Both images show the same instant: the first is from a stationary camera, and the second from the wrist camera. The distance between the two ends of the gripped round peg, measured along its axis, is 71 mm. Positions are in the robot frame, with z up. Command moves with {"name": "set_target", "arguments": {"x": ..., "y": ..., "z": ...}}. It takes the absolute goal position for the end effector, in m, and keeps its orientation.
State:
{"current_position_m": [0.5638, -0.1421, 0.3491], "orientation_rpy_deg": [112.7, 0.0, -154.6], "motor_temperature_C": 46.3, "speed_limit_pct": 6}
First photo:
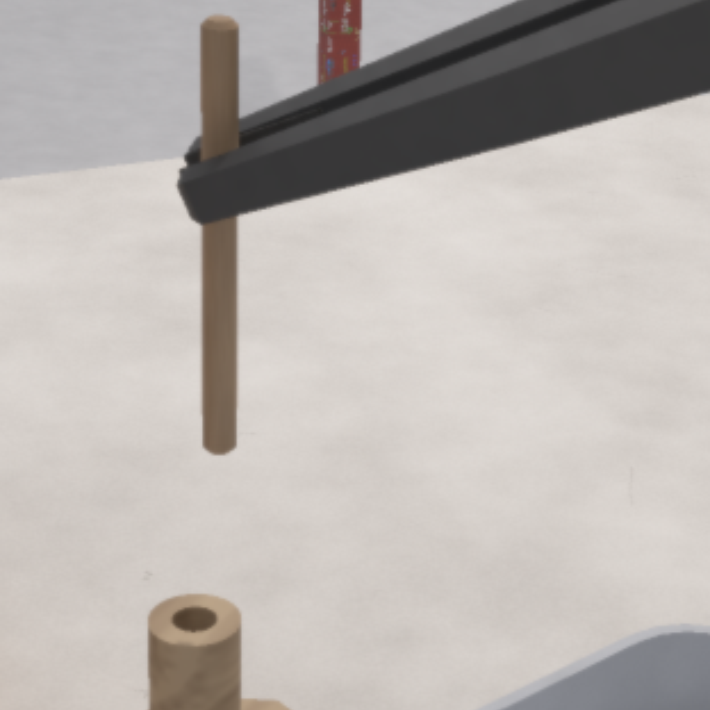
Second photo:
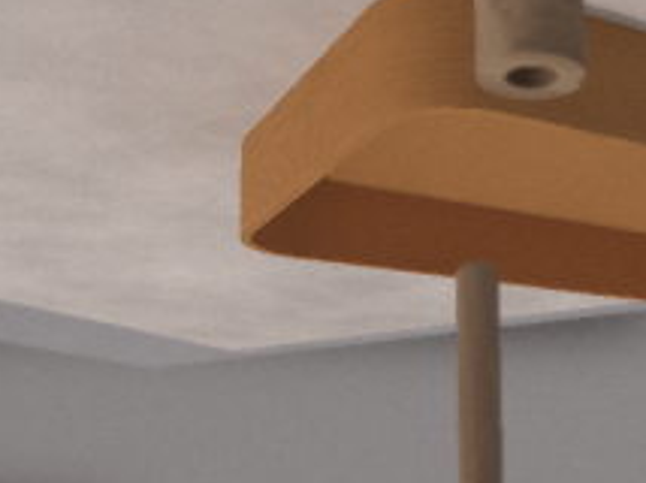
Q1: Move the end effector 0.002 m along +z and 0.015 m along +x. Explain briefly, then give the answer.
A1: Now at [0.5638, -0.1421, 0.3491]
Move by [0.0150, 0.0000, 0.0020]
x: 0.5638 + 0.0150 = 0.5788
y: -0.1421 + 0.0000 = -0.1421
z: 0.3491 + 0.0020 = 0.3511
So: {"name": "set_target", "arguments": {"x": 0.5788, "y": -0.1421, "z": 0.3511}}

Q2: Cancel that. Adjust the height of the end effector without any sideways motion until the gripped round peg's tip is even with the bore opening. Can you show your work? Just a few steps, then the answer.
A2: Now at [0.5638, -0.1421, 0.3491]
Move by [0.0000, 0.0000, -0.0276]
x: 0.5638 + 0.0000 = 0.5638
y: -0.1421 + 0.0000 = -0.1421
z: 0.3491 - 0.0276 = 0.3215
So: {"name": "set_target", "arguments": {"x": 0.5638, "y": -0.1421, "z": 0.3215}}
